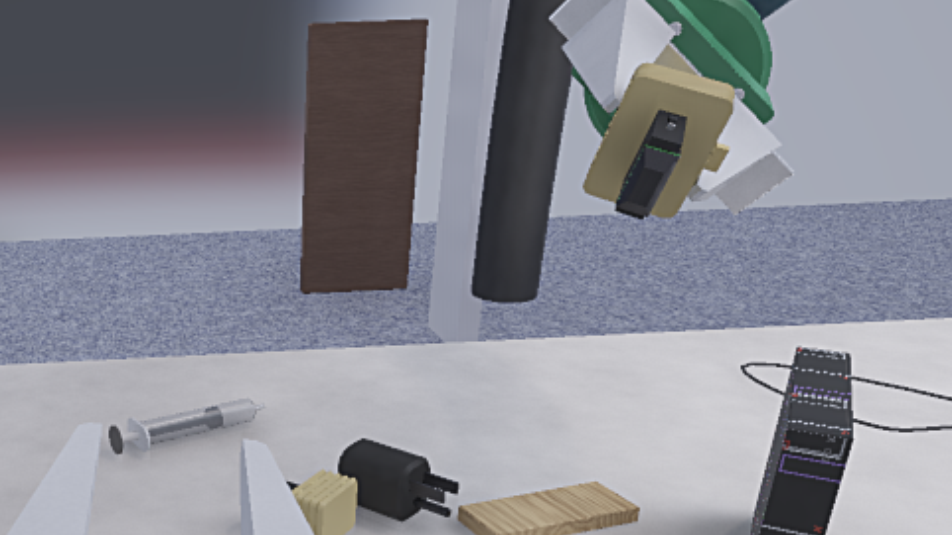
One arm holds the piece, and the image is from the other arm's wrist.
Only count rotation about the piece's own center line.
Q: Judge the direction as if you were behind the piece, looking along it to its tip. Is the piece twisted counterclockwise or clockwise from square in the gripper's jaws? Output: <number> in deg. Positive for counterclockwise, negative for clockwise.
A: -27
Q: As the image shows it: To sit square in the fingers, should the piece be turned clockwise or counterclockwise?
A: clockwise
